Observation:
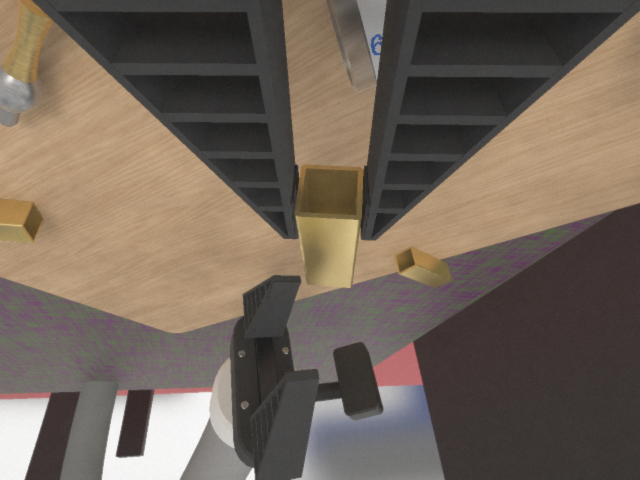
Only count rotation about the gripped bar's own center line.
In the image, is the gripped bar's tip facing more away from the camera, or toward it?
Away
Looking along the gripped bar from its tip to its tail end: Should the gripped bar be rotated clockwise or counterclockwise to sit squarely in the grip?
Clockwise
